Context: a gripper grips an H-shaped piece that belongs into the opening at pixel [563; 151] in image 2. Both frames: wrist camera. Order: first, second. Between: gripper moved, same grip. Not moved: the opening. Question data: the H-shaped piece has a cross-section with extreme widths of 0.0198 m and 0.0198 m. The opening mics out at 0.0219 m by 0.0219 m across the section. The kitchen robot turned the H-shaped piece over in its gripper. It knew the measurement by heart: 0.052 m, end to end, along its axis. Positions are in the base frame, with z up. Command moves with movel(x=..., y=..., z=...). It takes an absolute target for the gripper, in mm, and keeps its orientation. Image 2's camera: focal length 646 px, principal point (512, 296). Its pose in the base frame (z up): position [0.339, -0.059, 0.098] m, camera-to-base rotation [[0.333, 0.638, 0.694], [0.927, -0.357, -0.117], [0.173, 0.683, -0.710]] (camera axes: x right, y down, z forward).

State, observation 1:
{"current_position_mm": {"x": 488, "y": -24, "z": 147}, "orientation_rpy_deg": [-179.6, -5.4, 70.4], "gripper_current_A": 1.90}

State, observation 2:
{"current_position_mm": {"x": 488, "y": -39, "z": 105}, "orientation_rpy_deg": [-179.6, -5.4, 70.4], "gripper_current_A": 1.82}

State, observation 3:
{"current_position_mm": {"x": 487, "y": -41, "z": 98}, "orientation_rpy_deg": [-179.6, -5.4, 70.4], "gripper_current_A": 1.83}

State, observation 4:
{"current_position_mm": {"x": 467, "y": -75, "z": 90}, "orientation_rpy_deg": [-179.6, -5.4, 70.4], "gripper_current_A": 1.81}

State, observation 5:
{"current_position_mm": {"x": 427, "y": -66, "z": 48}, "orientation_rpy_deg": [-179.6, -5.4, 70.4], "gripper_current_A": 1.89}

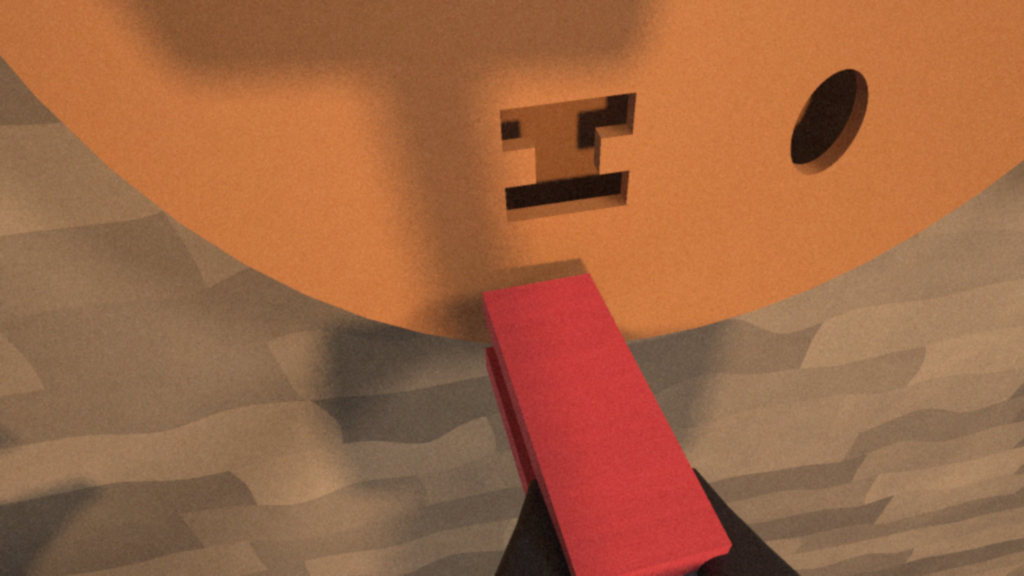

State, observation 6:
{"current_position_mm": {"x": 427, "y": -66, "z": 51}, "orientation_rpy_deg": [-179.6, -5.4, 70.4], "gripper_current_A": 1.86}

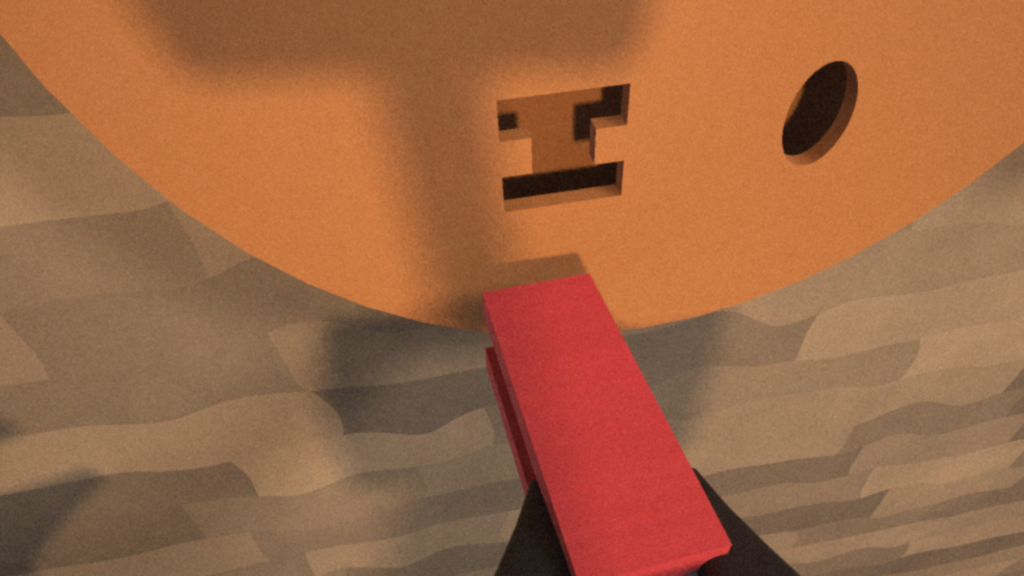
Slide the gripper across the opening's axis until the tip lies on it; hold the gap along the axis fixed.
movel(x=402, y=-50, z=51)
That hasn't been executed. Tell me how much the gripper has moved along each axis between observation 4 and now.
{"x": -40, "y": 9, "z": -39}
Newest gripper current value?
1.86 A
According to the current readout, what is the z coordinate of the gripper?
51 mm
